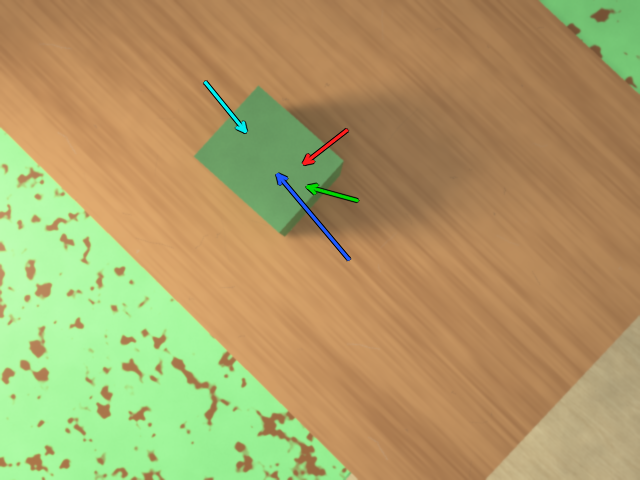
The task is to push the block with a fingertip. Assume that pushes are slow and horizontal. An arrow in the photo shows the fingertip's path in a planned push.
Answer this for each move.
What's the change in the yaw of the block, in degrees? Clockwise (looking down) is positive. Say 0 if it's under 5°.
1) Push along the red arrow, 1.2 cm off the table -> 17
